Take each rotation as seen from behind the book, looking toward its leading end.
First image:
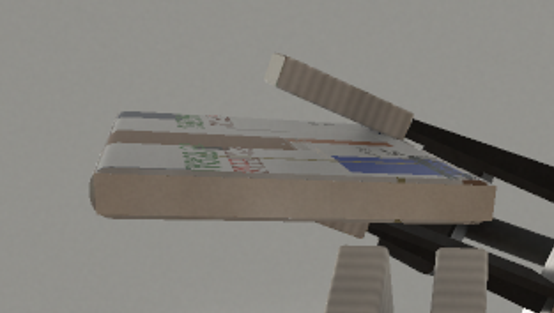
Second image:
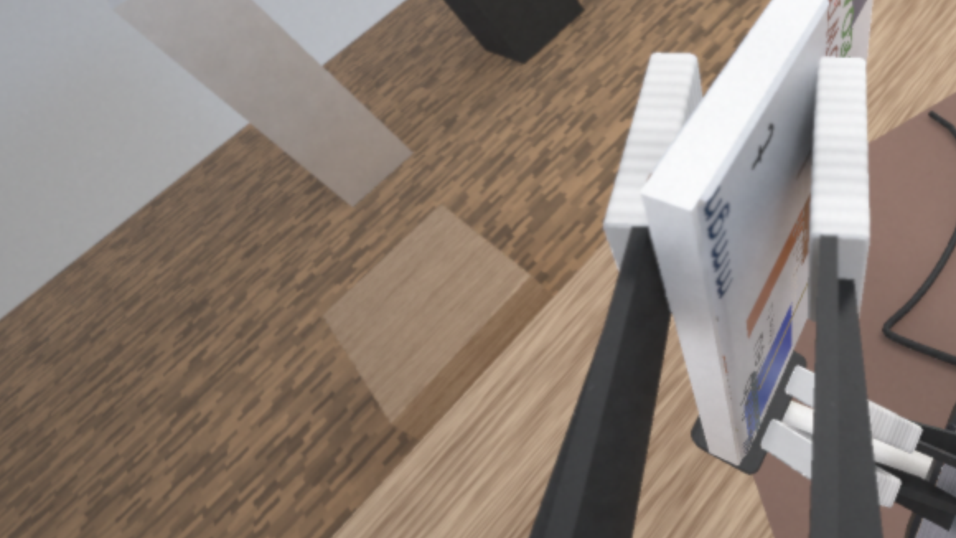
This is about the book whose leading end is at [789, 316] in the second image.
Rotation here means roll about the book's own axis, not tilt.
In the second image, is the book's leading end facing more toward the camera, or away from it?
Away

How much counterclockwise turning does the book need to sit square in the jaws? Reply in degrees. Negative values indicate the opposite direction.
19
